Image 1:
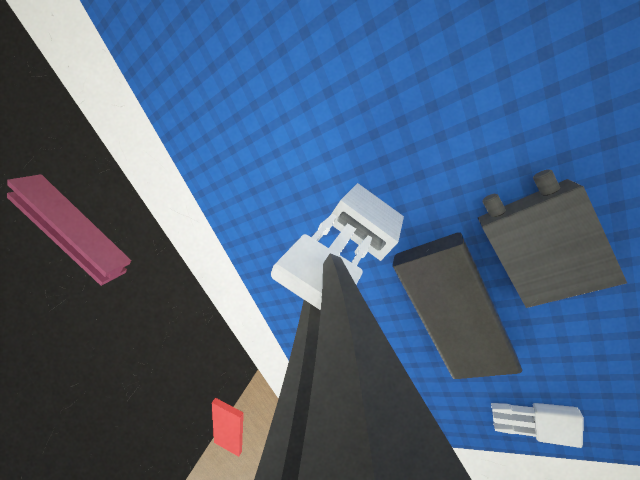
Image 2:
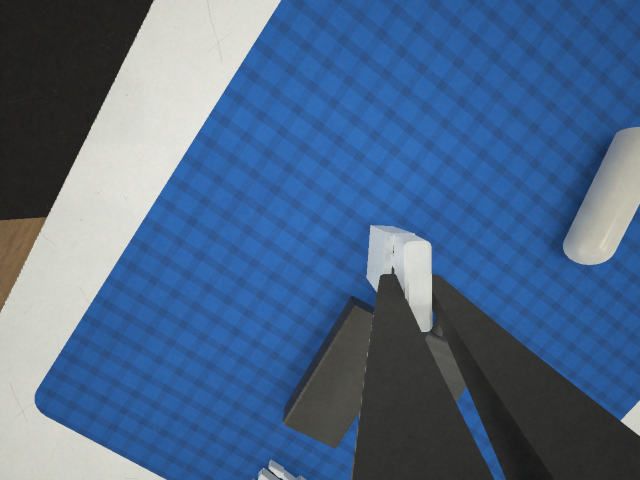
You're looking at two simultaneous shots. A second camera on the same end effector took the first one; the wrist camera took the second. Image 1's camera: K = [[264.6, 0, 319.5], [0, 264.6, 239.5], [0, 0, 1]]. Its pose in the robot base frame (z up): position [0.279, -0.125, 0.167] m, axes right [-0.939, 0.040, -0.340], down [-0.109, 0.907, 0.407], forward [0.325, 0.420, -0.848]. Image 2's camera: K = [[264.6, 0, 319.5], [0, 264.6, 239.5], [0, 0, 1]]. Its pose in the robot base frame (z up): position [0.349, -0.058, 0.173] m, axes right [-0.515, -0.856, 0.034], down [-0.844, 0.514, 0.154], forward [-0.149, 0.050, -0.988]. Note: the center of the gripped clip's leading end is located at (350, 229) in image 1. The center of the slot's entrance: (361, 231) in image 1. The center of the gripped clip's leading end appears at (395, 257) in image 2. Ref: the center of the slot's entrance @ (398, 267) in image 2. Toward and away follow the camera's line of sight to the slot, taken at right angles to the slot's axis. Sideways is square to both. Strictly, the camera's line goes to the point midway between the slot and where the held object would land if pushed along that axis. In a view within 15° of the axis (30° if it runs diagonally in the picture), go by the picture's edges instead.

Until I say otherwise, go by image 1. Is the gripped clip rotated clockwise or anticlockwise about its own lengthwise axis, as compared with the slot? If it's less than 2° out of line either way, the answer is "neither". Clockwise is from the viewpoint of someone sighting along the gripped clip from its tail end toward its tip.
anticlockwise
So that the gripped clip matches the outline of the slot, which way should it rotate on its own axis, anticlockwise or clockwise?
clockwise
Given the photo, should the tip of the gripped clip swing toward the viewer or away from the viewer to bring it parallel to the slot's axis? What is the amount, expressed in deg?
9.4° away
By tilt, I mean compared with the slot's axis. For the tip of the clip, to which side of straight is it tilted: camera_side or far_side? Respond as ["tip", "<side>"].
["tip", "camera_side"]
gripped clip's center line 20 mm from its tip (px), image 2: (403, 268)
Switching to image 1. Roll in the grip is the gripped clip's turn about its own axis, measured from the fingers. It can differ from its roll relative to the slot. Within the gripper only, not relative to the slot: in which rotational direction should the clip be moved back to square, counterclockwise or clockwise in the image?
Clockwise
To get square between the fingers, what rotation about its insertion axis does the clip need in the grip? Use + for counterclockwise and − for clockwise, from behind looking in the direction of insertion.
-3.9°
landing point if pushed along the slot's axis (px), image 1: (350, 228)
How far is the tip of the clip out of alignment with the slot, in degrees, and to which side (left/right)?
1.7 degrees, right
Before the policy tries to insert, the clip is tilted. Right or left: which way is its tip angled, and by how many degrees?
Right, 1.7 degrees
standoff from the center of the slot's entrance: 1.0 mm
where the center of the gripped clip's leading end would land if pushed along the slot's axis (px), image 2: (395, 257)
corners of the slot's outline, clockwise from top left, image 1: (342, 210), (387, 242), (379, 251), (335, 220)
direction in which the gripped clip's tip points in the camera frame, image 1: [0.43, -0.51, 0.75]
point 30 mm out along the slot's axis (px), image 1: (344, 262)
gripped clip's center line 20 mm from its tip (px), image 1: (333, 252)
